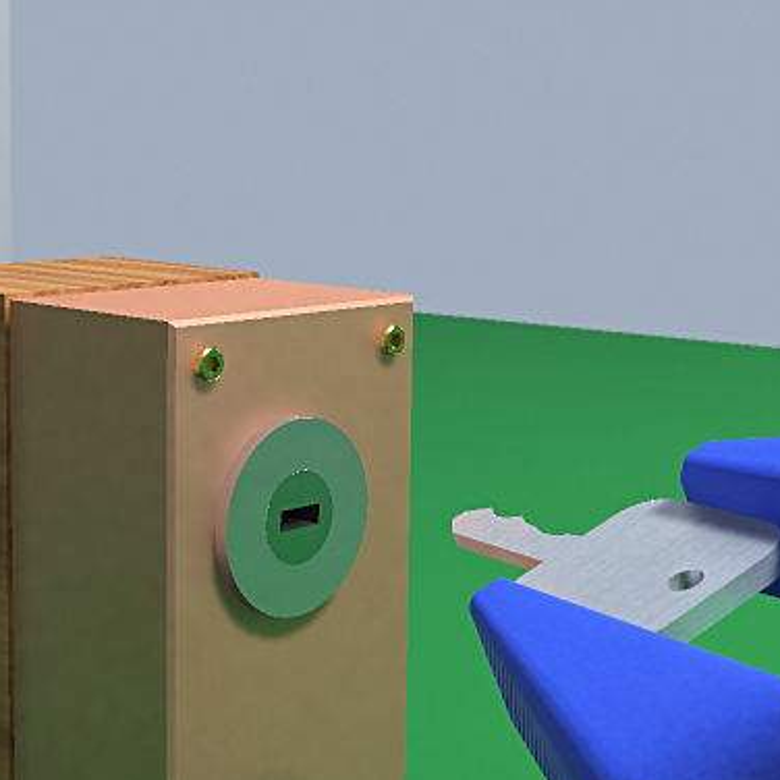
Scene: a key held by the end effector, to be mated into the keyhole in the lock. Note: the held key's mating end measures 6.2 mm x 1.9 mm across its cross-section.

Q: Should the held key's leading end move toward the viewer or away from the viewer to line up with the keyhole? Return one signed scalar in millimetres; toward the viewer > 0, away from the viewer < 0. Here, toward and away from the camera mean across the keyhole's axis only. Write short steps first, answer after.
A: Leading end at (461, 522), keyhole at (299, 517)
Gap along the axis ≈ 23.7 mm
Pushed straight in, it lands at (319, 492)
Its miss has a component of 13.4 px away from the viewer
Scale that way ≈ 5.33 px/mm
Offset = 13.4 / 5.33 = 2.5 mm
Answer: 2.5
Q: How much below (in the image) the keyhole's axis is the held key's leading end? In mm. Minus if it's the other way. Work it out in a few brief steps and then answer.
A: Leading end at (461, 522), keyhole at (299, 517)
Gap along the axis ≈ 23.7 mm
Pushed straight in, it lands at (319, 492)
Its miss has a component of 29.1 px toward the top of the picture
Scale that way ≈ 7.87 px/mm
Offset = 29.1 / 7.87 = 3.7 mm
Answer: -3.7
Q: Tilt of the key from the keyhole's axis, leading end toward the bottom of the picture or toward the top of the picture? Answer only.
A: Up
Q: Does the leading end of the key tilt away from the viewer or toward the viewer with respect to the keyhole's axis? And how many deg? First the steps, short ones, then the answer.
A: If it were straight, the key would be seen about 52° from end-on
It's seen about 35° from end-on
Its rear end leans 52 - 35 = 17° toward the viewer, so its leading end points away from the viewer
Answer: 17 degrees away
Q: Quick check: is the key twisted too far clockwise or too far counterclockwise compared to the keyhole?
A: counterclockwise
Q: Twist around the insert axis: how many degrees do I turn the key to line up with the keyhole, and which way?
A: 23°, clockwise
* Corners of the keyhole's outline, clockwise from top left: (280, 511), (318, 503), (318, 523), (280, 532)
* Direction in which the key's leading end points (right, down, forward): [-0.52, -0.08, 0.85]
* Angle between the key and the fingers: 0 degrees
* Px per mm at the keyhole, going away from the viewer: 5.4
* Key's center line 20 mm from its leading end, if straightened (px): (597, 551)
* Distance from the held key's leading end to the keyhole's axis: 4.5 mm
